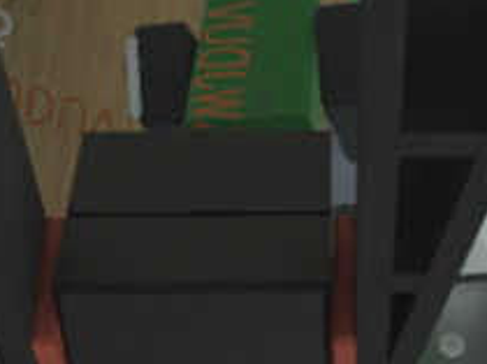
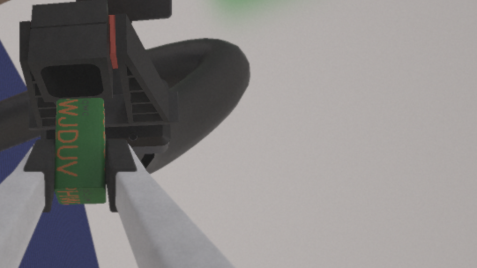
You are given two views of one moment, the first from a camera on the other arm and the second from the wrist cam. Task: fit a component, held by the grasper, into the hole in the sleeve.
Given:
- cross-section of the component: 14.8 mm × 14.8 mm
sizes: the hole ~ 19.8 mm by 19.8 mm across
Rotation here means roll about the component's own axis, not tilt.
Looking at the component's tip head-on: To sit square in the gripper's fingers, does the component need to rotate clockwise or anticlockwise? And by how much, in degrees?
Anticlockwise, 4°
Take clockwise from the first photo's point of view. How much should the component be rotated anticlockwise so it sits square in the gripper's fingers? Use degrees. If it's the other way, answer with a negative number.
4
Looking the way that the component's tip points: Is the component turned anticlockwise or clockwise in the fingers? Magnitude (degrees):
Anticlockwise, 4°
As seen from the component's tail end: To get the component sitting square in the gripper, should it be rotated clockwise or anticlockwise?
Clockwise
